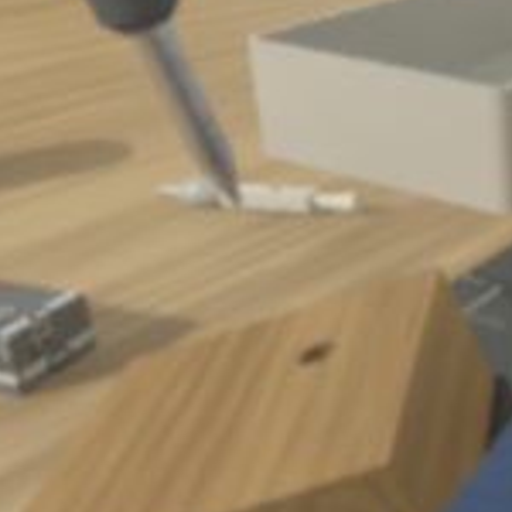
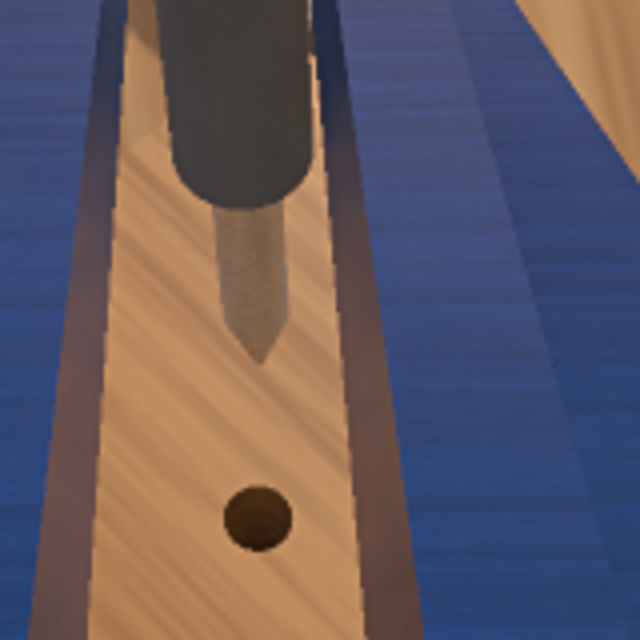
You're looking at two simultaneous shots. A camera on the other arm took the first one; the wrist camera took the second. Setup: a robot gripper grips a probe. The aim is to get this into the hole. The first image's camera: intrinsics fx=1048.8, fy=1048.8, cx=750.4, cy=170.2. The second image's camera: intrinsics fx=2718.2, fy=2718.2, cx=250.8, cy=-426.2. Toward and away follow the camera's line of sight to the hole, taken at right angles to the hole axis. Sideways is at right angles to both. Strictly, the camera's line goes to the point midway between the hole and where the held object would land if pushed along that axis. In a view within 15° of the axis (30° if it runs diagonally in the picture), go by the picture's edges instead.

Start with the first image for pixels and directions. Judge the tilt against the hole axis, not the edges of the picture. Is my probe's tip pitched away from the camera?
Yes.

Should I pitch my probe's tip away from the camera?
No.
